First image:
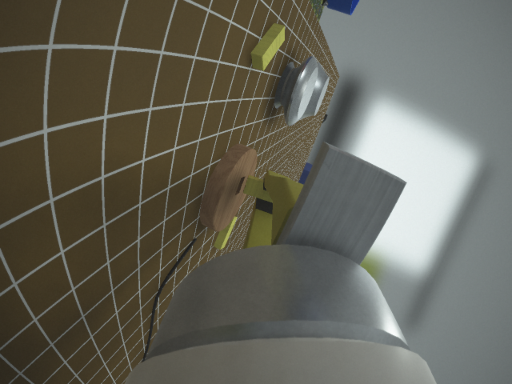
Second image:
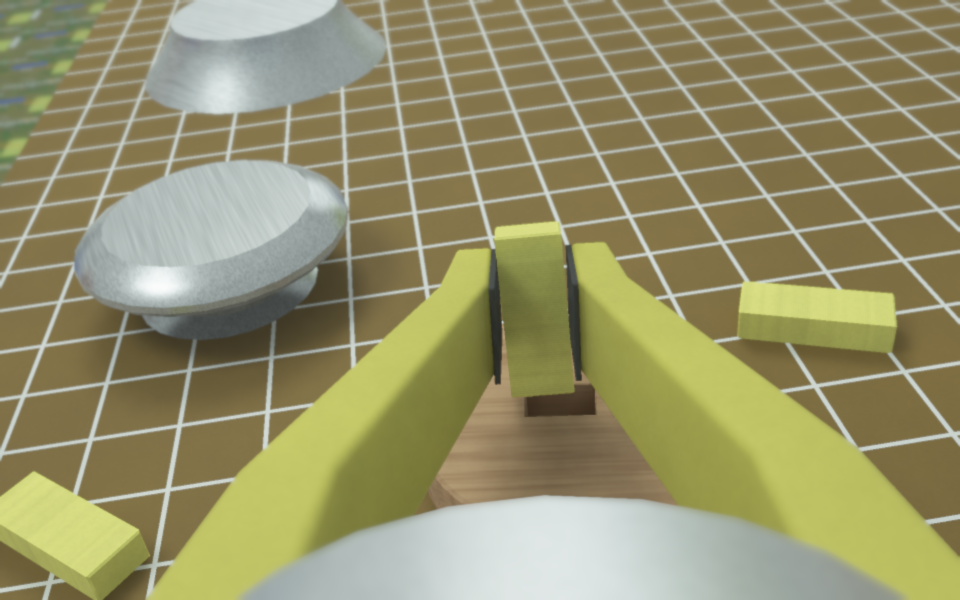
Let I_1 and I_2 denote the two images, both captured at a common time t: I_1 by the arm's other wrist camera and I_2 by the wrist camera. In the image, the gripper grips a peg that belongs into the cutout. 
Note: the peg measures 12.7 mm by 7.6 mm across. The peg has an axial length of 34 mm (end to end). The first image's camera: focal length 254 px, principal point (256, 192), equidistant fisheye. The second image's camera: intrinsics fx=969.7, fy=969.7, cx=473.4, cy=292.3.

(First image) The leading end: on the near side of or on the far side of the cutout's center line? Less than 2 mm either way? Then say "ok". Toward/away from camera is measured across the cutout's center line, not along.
ok

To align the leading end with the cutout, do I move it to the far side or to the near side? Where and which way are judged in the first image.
far side

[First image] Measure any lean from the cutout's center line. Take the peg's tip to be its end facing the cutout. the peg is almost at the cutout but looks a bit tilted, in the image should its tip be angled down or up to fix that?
its tip should be angled up.

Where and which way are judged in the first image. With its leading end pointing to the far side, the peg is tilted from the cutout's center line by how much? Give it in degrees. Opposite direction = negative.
-13

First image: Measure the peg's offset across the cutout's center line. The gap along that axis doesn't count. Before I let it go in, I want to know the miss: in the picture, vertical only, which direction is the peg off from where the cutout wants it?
Up

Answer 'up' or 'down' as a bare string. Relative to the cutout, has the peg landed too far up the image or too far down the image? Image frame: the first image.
up

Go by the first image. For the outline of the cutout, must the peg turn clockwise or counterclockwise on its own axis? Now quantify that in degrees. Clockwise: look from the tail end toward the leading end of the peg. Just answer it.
clockwise, 2°

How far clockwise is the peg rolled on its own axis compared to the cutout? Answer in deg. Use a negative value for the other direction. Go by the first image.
-2
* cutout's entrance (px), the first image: (240, 185)
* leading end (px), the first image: (245, 183)
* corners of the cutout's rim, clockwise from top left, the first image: (241, 178), (245, 176), (239, 193), (234, 195)
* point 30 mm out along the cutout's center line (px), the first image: (275, 202)
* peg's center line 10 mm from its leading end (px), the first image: (258, 187)
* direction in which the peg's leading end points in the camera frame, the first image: [-0.95, -0.32, -0.05]
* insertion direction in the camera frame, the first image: [-0.89, -0.41, 0.19]
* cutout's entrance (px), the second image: (560, 399)
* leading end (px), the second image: (542, 387)
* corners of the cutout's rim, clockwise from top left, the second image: (525, 386), (594, 383), (596, 414), (524, 416)
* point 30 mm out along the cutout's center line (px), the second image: (553, 281)
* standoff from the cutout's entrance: 3.6 mm
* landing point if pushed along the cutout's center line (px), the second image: (543, 400)
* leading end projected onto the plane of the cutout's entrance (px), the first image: (241, 181)
